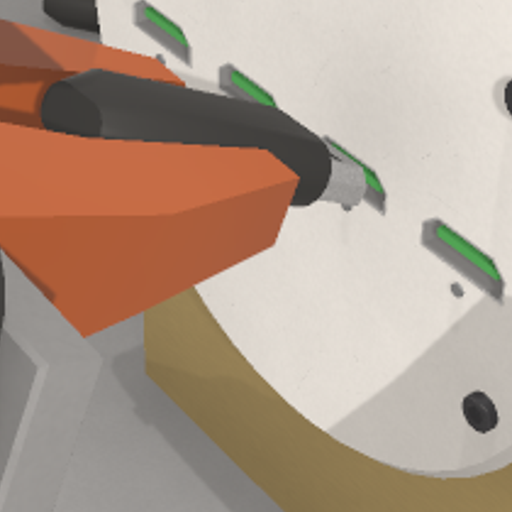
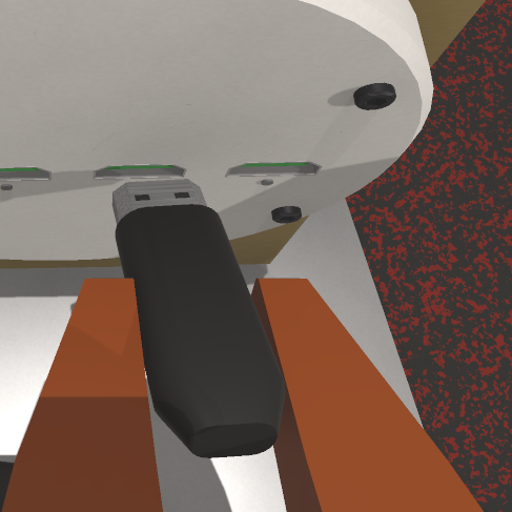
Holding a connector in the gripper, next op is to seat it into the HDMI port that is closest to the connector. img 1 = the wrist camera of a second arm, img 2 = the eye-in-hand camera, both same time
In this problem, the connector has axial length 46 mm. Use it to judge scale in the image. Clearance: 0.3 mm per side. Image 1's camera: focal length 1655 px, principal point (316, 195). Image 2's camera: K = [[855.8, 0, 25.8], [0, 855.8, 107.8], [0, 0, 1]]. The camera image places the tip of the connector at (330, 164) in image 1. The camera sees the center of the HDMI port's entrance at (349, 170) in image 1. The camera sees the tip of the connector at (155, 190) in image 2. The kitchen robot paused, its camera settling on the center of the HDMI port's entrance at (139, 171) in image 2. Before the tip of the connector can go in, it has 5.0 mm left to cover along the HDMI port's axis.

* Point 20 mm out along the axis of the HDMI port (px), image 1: (227, 221)
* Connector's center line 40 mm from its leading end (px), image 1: (110, 124)
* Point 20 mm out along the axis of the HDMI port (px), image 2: (149, 290)
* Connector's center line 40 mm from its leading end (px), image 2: (219, 397)
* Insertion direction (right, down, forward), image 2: [-0.01, -0.89, 0.45]
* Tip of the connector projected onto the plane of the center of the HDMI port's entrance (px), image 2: (153, 161)
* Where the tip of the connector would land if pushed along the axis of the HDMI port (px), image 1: (360, 152)
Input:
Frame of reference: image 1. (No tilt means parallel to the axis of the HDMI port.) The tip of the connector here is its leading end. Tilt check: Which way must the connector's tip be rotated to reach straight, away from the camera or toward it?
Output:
The tip must be rotated 24° toward the camera.
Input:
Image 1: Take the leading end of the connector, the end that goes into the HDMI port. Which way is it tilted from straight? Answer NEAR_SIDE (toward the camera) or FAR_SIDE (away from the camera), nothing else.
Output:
FAR_SIDE
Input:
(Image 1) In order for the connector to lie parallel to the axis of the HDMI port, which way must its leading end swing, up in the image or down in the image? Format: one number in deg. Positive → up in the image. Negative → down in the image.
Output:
+19
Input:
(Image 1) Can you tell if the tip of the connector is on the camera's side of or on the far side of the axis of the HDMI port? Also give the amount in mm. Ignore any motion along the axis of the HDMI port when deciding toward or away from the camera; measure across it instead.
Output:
Camera's side, 4.0 mm
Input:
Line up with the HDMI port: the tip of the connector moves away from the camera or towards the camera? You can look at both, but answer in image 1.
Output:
Away
